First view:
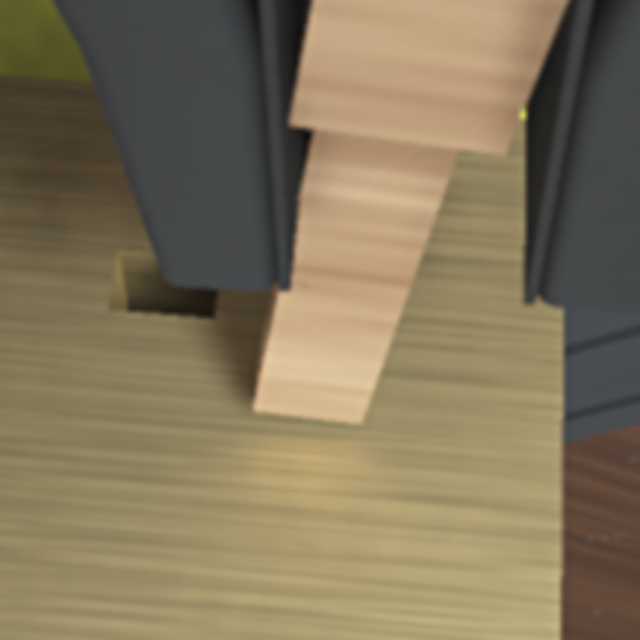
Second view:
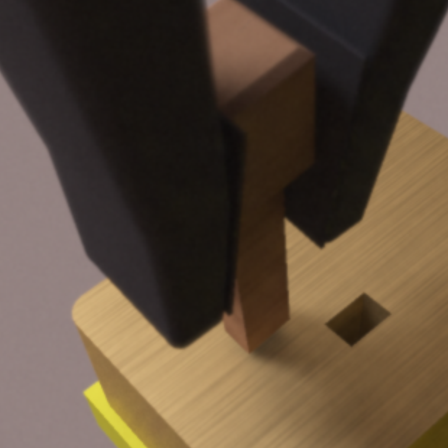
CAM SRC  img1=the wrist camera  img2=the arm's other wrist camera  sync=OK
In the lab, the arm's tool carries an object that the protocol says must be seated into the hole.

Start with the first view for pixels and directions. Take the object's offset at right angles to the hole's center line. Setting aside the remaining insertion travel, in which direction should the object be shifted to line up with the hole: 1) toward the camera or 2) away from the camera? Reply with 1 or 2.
2
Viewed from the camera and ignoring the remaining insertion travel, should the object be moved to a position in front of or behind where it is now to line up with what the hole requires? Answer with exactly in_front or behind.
behind
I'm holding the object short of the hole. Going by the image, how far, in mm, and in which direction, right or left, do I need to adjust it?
10.7 mm, left
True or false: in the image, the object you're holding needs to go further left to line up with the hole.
True
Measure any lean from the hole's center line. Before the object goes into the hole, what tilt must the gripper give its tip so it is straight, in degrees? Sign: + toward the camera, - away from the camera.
-4°
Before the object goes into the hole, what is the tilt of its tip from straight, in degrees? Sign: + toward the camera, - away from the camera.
+4°
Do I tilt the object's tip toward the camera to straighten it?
No.
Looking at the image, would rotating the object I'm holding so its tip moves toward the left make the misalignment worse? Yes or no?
Yes
